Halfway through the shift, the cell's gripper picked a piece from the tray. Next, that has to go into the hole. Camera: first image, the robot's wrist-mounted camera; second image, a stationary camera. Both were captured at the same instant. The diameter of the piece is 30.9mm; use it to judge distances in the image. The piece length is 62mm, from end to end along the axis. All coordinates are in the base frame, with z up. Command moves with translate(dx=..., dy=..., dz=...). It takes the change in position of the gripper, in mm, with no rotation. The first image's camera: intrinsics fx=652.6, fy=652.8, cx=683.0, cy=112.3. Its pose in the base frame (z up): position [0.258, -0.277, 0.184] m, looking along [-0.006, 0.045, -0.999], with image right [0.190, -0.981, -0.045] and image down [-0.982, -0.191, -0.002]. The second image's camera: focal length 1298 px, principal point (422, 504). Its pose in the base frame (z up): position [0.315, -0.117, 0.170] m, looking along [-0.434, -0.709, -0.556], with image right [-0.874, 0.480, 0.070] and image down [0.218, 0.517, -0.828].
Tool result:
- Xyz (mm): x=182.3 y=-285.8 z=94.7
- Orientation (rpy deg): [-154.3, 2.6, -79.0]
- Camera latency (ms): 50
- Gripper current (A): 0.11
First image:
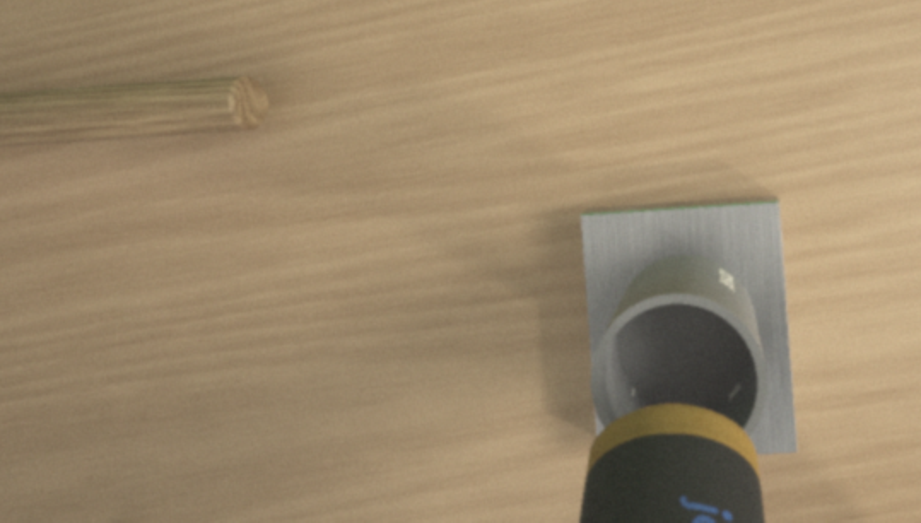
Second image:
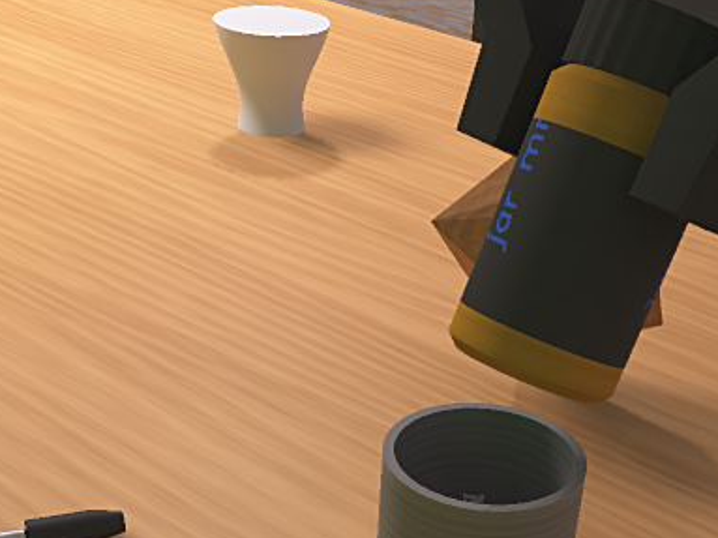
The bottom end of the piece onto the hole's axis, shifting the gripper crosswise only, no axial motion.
translate(dx=7.5, dy=1.2, dz=0.0)
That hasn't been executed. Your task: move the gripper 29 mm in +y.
translate(dx=0.0, dy=29.0, dz=0.0)
